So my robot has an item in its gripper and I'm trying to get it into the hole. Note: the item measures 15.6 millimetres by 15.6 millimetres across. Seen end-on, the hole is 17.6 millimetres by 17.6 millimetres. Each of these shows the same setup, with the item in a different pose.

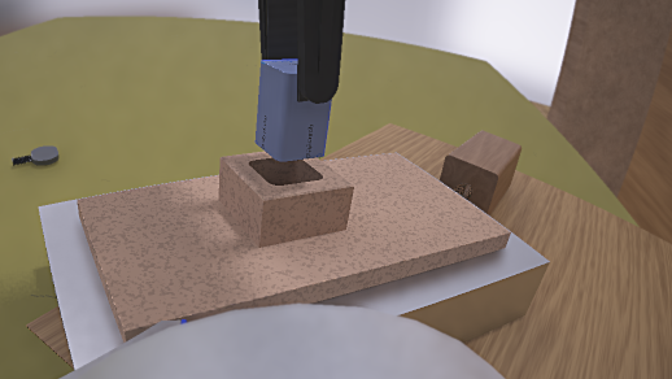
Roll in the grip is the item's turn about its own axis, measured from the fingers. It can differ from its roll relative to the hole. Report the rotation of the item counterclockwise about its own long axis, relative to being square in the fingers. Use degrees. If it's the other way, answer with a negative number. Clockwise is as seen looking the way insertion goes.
0
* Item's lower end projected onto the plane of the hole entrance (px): (287, 169)

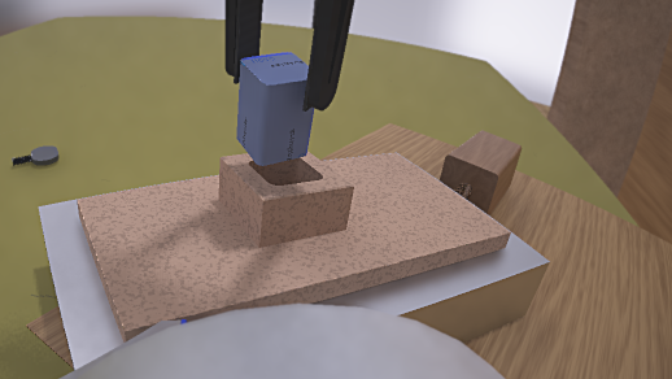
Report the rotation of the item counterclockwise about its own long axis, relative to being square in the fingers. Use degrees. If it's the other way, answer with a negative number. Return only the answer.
-30
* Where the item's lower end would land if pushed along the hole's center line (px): (269, 171)

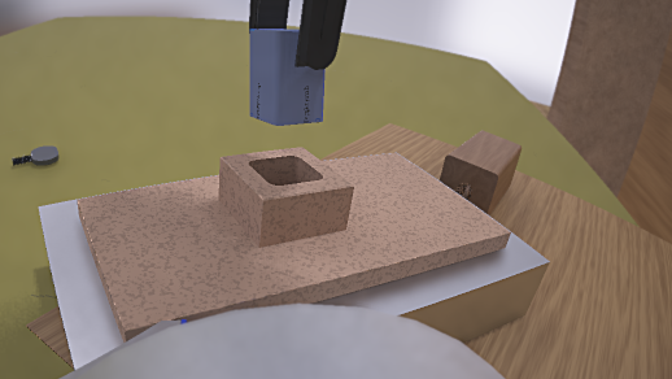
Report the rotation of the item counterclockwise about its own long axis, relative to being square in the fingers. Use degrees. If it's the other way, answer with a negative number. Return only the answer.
-6
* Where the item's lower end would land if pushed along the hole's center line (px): (280, 170)

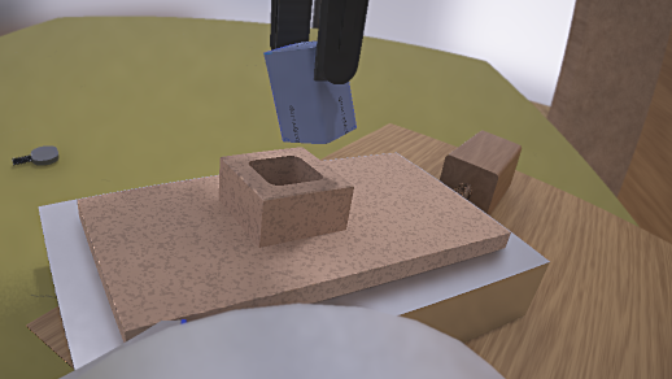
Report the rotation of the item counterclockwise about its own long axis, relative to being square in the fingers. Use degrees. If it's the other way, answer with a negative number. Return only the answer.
22
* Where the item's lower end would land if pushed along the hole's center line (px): (313, 180)

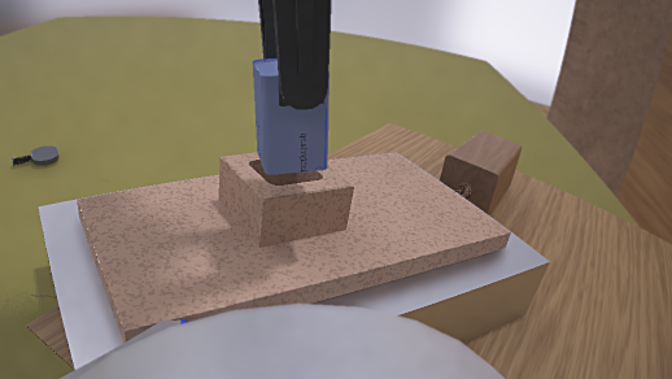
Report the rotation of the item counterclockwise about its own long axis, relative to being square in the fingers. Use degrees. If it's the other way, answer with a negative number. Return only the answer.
0
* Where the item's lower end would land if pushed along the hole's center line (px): (287, 195)

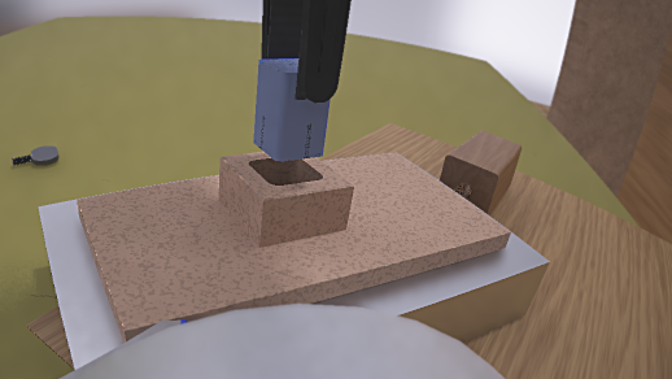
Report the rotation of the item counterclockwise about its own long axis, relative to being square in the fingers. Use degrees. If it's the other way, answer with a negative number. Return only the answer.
0
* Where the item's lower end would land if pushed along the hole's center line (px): (285, 169)
